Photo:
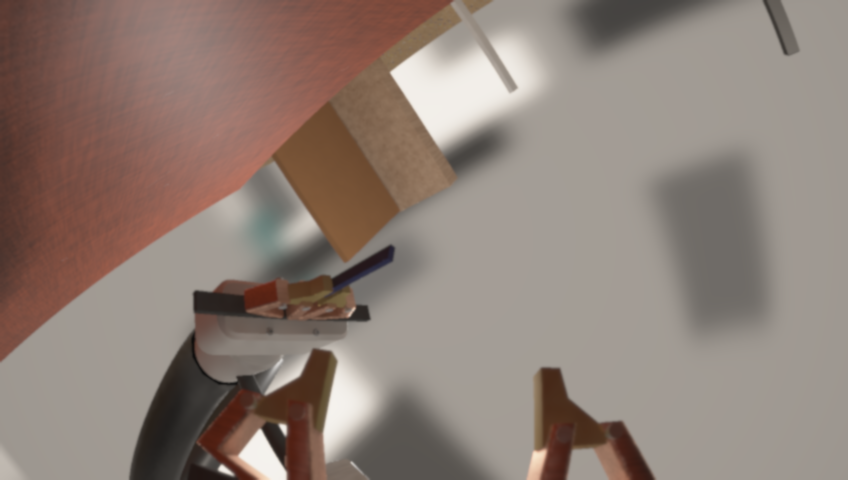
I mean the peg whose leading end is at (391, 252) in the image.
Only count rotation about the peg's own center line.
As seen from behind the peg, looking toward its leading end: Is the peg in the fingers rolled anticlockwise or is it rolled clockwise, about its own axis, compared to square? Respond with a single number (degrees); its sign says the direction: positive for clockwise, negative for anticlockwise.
-26
